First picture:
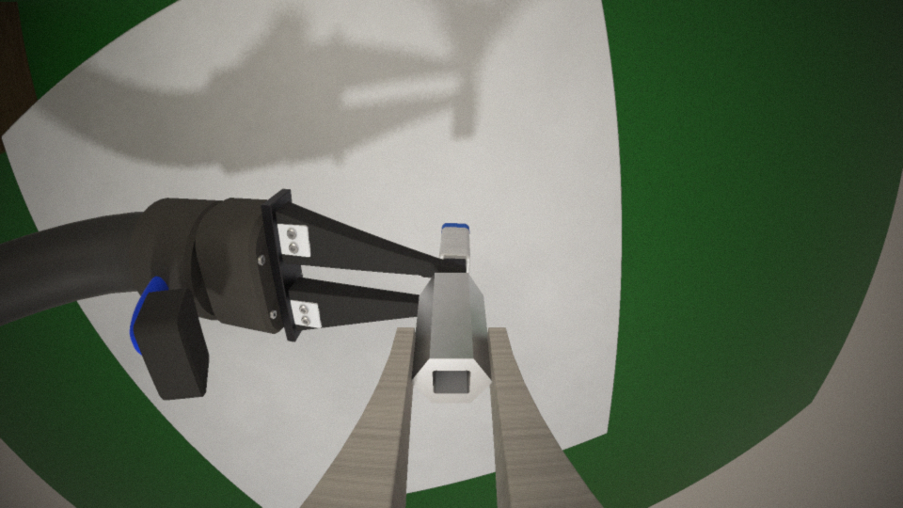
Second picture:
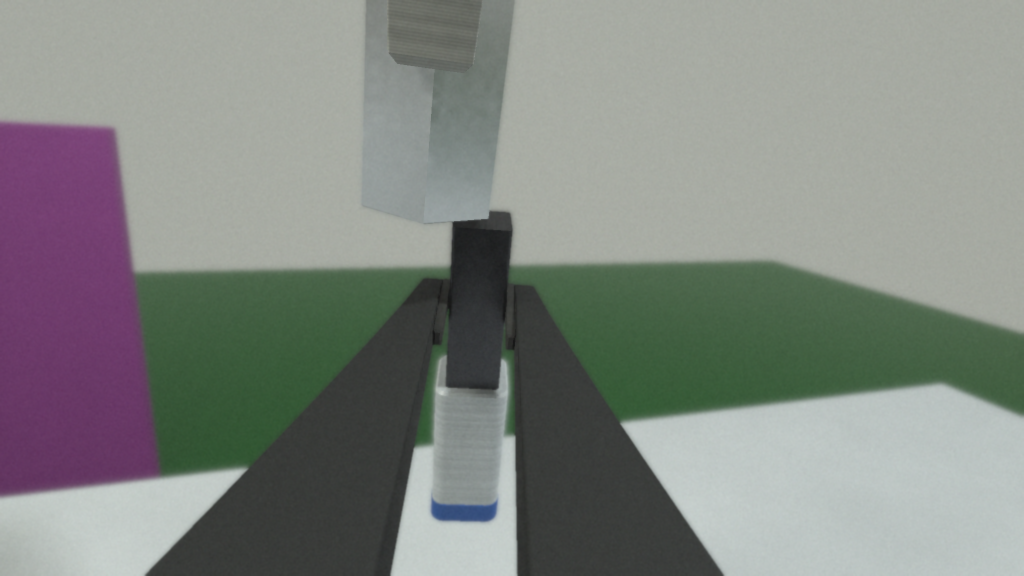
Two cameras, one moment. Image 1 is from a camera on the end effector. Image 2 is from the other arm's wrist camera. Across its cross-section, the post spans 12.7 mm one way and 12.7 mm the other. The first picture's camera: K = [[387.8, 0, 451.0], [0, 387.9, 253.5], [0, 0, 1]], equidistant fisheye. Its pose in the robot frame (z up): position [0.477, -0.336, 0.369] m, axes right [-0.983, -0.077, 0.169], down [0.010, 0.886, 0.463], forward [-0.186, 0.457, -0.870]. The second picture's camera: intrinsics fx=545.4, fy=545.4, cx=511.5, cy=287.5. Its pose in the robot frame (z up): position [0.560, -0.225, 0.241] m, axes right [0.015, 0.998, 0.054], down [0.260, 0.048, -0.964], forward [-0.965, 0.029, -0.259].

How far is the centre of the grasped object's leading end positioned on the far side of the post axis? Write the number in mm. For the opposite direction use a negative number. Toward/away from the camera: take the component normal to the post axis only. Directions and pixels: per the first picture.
-11.7

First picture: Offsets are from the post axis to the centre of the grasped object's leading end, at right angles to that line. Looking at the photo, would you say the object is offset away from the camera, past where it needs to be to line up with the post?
No

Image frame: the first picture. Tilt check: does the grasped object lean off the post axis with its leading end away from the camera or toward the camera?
Toward

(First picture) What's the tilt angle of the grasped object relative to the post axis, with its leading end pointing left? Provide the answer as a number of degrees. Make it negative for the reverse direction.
1.3
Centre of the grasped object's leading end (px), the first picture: [451, 295]
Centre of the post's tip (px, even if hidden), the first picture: [452, 312]
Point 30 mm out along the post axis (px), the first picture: [451, 356]
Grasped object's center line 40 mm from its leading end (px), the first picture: [451, 361]
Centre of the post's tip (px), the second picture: [482, 218]
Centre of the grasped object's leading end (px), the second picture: [427, 203]
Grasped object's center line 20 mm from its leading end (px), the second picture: [435, 103]
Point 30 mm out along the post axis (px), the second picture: [492, 69]
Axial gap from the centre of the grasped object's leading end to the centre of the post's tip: 3.0 mm
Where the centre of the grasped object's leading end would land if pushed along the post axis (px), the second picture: [427, 216]
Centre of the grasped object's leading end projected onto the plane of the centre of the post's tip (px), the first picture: [451, 291]

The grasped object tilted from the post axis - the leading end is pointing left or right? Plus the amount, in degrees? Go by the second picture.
Left, 3.0°

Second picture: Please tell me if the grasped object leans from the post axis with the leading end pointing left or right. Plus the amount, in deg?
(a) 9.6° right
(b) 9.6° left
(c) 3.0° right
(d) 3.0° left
d
